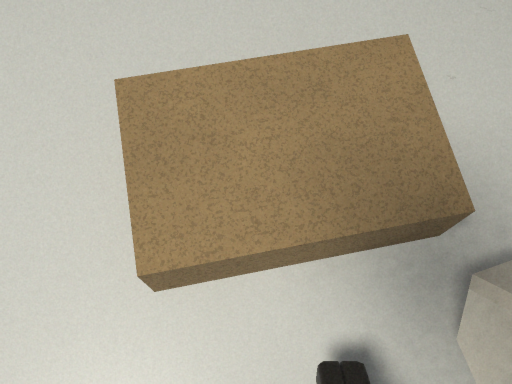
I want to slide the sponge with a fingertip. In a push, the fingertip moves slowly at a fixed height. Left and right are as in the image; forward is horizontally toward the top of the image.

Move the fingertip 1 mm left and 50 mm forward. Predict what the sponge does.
It slides, and turns counterclockwise by about 5° (seen from above).

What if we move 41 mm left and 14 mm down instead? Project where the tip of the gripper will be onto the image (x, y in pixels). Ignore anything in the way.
[195, 367]

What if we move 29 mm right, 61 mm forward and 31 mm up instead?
[459, 115]
